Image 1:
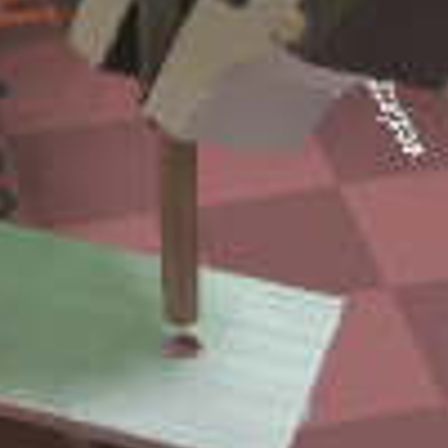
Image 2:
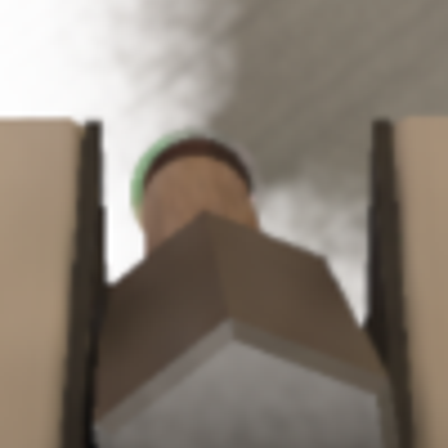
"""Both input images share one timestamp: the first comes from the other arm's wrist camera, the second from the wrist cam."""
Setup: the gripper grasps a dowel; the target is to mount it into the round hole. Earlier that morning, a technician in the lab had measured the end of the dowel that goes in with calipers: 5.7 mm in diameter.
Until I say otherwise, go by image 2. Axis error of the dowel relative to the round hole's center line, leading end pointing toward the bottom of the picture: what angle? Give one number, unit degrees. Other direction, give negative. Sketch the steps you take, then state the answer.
Leading end at [196, 210]
50 mm back along its center line: [234, 388]
If it were straight, that would be at [174, 412]
The difference has a component of 23.5 px toward the top of the picture
At about 28.71 px/mm, that's 23.5 / 28.71 = 0.8 mm
Its tail end leans asin(0.8 / 50) = 1° that way, so its leading end points toward the bottom of the picture
Final answer: +1
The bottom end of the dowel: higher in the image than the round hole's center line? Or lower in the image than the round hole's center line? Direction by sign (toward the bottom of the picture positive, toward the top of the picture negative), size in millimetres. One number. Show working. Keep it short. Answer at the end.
Leading end at [196, 210], round hole at [196, 194]
Gap along the axis ≈ 5.5 mm
Pushed straight in, it lands at [197, 196]
Its miss has a component of 1.6 px toward the bottom of the picture
Scale that way ≈ 18.35 px/mm
Offset = 1.6 / 18.35 = 0.1 mm
Final answer: +0.1
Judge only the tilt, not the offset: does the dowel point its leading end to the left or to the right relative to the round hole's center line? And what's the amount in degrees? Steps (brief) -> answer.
Leading end at [196, 210]
50 mm back along its center line: [234, 388]
If it were straight, that would be at [174, 412]
The difference has a component of 59.6 px to the right
At about 29.34 px/mm, that's 59.6 / 29.34 = 2.0 mm
Its tail end leans asin(2.0 / 50) = 2° that way, so its leading end points to the left
Final answer: 2 deg left
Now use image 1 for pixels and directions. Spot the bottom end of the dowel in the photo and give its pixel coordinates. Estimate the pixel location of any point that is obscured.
[181, 317]
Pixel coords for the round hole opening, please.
[181, 343]
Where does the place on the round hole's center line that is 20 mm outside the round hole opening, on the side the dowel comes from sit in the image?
[182, 248]
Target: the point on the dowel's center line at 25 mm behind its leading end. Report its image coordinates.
[177, 191]
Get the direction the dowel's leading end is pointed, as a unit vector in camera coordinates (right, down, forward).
[0.07, 0.75, 0.66]
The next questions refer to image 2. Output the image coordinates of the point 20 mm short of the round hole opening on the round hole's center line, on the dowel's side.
[190, 250]
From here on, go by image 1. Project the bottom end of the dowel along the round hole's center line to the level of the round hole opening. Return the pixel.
[181, 343]
